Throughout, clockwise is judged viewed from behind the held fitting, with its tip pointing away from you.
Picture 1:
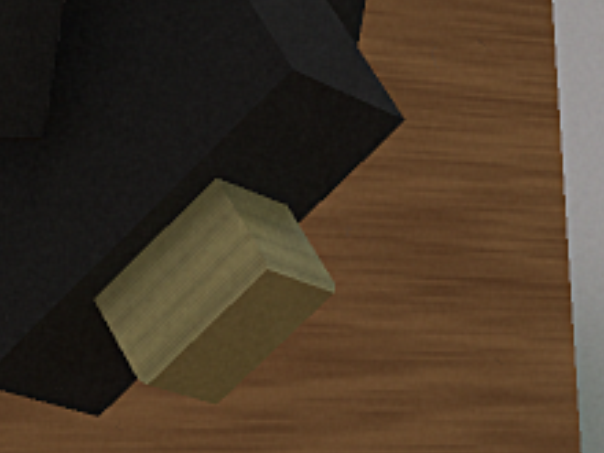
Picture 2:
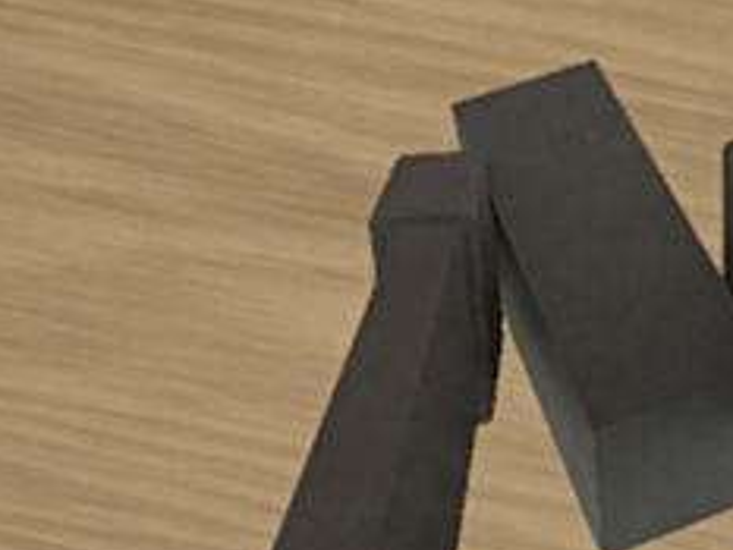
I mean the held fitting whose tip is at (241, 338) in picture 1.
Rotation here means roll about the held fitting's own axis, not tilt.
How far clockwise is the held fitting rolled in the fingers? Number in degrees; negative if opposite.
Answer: -20.5
